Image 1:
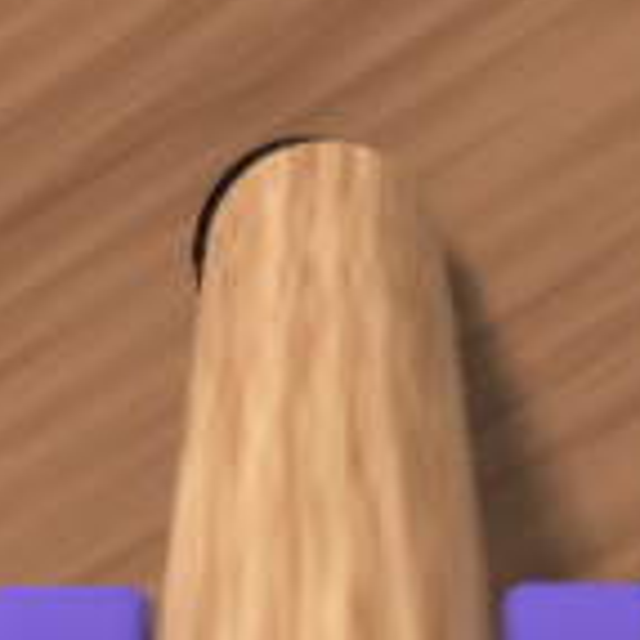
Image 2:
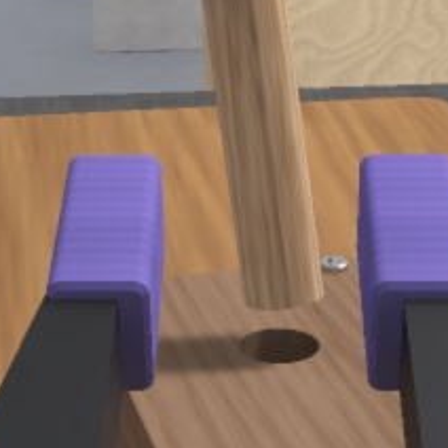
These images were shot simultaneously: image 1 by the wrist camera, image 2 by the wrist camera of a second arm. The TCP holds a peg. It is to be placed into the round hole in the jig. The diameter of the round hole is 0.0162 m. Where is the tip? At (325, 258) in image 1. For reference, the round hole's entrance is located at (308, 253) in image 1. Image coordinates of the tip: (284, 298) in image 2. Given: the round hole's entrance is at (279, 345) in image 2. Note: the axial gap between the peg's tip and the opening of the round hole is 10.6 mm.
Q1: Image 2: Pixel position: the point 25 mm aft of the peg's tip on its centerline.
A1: (267, 175)
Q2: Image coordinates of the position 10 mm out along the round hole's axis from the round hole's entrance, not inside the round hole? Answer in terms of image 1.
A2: (323, 271)
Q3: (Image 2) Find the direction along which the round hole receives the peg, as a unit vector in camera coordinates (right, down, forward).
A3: [0.01, 0.92, 0.38]
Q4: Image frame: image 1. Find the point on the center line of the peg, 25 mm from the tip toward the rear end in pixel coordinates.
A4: (325, 380)
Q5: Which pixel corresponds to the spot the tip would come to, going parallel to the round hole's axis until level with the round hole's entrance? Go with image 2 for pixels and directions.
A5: (283, 346)
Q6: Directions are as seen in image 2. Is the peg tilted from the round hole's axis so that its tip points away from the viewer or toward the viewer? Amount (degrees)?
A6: Toward, 8°
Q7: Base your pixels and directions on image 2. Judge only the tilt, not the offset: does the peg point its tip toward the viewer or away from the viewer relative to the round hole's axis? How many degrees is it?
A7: Toward, 8°
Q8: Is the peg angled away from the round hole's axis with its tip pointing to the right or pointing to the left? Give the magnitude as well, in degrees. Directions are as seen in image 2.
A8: Right, 8°
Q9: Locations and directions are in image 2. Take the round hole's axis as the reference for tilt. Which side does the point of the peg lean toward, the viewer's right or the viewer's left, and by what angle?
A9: The viewer's right, 8°
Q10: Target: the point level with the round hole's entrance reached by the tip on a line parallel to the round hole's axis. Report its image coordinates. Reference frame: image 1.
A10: (308, 240)
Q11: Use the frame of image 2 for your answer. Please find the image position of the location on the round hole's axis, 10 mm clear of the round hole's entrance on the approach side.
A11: (279, 300)
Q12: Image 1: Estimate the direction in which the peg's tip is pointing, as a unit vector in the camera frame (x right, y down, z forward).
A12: [0.03, -0.44, 0.90]
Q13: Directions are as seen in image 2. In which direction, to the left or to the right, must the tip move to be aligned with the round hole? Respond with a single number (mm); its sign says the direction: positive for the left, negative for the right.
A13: 0.9
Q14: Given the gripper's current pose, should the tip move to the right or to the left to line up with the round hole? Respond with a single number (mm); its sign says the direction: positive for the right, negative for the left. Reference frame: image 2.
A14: -0.9
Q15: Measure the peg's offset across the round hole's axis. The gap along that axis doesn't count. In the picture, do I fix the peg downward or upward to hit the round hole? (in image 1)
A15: Fix it downward in the picture.
